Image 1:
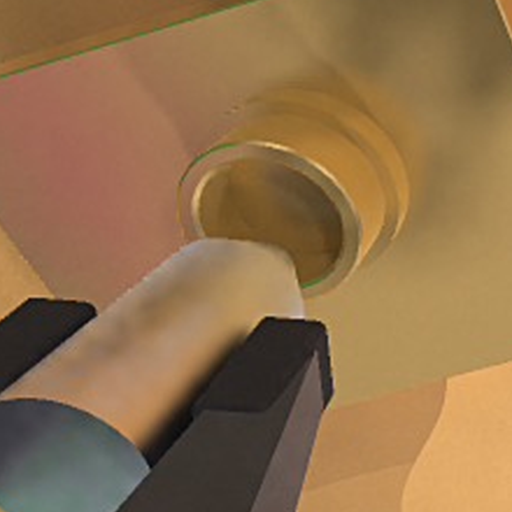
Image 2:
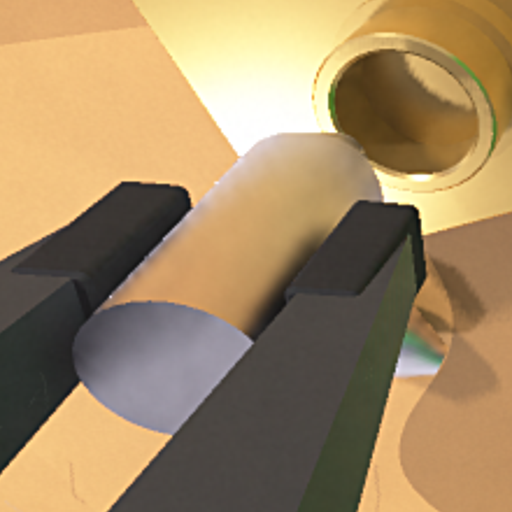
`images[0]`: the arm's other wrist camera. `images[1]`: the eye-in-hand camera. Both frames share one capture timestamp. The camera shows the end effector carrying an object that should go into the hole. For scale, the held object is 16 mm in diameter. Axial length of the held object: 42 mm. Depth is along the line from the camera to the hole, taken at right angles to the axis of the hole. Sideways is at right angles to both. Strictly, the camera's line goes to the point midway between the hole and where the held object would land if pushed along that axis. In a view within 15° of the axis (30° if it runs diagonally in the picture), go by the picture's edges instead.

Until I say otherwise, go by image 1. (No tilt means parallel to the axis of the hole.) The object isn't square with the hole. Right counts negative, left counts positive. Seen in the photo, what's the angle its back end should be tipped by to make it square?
-3°

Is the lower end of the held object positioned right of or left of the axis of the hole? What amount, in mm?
Right, 3.0 mm
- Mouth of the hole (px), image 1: (270, 226)
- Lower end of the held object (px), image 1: (270, 264)
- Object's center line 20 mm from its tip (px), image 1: (188, 345)
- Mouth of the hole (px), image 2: (404, 117)
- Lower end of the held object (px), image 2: (340, 153)
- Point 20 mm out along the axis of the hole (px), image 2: (346, 188)
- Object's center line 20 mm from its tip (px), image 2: (275, 239)
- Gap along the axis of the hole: 11.2 mm
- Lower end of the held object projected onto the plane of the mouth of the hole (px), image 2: (373, 116)
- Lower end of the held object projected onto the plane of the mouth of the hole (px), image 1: (301, 227)
